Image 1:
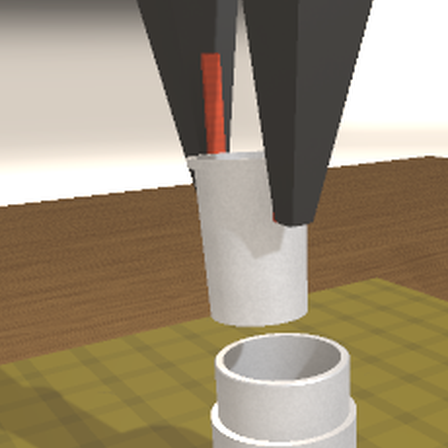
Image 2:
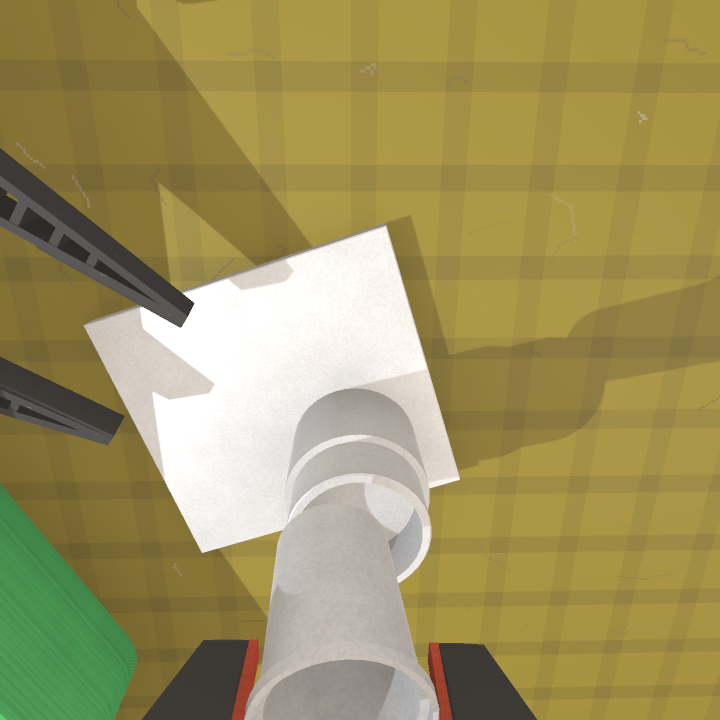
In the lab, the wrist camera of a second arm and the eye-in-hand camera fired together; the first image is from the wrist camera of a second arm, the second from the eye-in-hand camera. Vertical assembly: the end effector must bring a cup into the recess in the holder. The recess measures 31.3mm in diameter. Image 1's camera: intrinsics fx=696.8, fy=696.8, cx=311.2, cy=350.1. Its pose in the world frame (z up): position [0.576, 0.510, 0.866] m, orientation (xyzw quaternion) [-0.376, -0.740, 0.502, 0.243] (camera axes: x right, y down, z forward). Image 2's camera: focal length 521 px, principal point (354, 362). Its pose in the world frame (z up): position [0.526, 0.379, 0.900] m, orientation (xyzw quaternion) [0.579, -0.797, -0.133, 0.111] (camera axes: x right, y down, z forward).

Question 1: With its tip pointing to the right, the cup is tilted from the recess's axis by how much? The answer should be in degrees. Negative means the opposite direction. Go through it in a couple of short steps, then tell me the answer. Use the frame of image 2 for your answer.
Tip at (333, 550)
30 mm back along its center line: (340, 683)
If it were straight, that would be at (329, 682)
The difference has a component of 10.6 px to the right
At about 6.47 px/mm, that's 10.6 / 6.47 = 1.6 mm
Its tail end leans asin(1.6 / 30) = 3° that way, so its tip points to the left
Answer: -3

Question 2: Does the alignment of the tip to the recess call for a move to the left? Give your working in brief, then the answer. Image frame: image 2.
Tip at (333, 550), recess at (359, 537)
Gap along the axis ≈ 16.1 mm
Pushed straight in, it lands at (334, 503)
Its miss has a component of 24.5 px to the left
Scale that way ≈ 4.15 px/mm
Offset = 24.5 / 4.15 = 5.9 mm
Answer: No

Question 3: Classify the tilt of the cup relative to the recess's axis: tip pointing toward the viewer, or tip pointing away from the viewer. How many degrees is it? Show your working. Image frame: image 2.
Tip at (333, 550)
30 mm back along its center line: (340, 683)
If it were straight, that would be at (329, 682)
The difference has a component of 2.0 px away from the viewer
At about 4.72 px/mm, that's 2.0 / 4.72 = 0.4 mm
Its tail end leans asin(0.4 / 30) = 1° that way, so its tip points toward the viewer
Answer: Toward, 1 degree

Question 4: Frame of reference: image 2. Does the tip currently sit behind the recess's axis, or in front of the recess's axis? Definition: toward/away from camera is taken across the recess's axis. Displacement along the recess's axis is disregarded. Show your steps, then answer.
Image 2: tip at (333, 550), recess at (359, 537)
Image 1: tip at (259, 312), recess at (282, 356)
Let g be the gap along the axis, d the offset away from image 2's camera, and s the offset to the right in image 2
s ≈ -5.9 mm
In image 2 it looks 2.3 mm out along the axis: 0.62 g + 0.78 d + 0.03 s = 2.3
In image 1 it looks 10.9 mm out along the axis: 0.92 g + 0.21 d + 0.32 s = 10.9
Solving: g = 16.1 mm, d = -9.6 mm
Answer: In front
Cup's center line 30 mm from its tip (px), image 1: (251, 185)
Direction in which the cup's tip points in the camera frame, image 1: [0.04, 0.94, 0.33]
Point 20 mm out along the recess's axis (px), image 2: (362, 600)
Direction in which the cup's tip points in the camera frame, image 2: [-0.08, -0.35, 0.93]
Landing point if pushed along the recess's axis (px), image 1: (262, 373)

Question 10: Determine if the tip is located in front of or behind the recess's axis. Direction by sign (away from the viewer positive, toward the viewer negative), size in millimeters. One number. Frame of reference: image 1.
-10.2

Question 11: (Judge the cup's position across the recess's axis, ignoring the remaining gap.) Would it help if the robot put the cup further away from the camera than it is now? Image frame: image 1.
Yes

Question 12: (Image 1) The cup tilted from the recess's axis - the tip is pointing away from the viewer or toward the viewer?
Toward

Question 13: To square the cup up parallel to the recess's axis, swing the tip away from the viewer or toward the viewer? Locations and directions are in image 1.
Away

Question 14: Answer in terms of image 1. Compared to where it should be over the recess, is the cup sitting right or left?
left

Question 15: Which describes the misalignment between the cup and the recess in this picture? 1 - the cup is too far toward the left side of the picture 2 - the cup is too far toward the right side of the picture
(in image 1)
1
